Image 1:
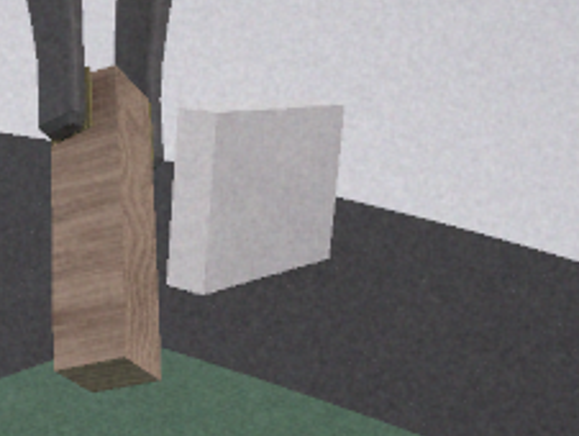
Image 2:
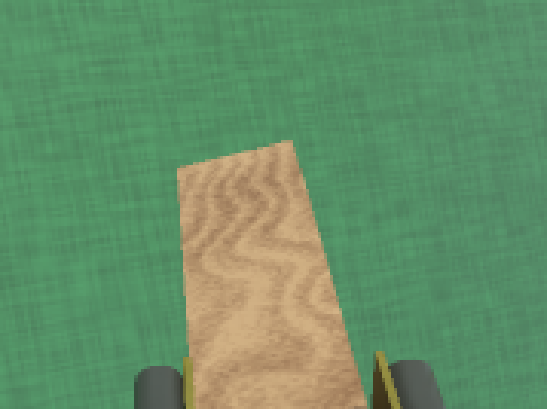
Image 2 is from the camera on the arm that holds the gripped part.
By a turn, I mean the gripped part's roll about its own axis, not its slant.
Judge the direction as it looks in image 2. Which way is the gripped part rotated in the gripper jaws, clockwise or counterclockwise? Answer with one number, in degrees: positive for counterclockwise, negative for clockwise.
13
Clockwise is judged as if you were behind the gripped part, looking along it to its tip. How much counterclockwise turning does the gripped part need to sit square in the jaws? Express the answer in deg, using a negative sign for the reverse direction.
-13
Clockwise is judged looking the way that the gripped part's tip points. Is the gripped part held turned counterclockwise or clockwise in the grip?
counterclockwise
